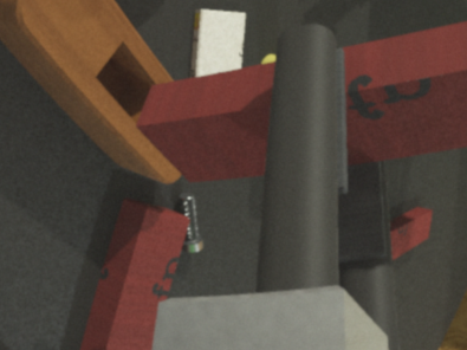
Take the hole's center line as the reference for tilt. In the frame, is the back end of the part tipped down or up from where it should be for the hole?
up
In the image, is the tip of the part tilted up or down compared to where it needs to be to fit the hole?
down
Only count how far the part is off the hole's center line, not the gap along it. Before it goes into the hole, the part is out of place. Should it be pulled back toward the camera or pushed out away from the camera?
Pushed out
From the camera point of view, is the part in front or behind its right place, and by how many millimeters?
In front, 9.5 mm
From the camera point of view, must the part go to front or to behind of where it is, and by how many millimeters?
To behind, 9.5 mm
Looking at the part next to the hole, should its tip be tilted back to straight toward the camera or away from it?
Its tip should be tilted back away from the camera.
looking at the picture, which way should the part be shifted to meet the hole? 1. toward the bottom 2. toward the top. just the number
2
